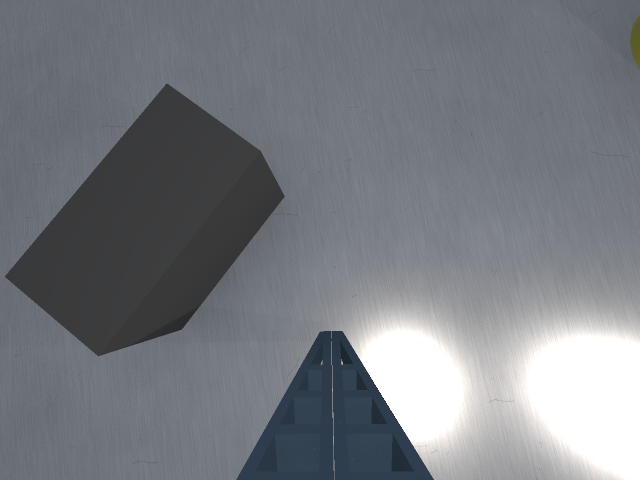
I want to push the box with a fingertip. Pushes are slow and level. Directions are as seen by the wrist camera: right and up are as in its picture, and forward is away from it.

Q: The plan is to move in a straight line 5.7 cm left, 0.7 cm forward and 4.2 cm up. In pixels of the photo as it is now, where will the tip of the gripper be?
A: (206, 242)

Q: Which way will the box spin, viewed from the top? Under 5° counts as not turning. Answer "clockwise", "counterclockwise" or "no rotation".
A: no rotation
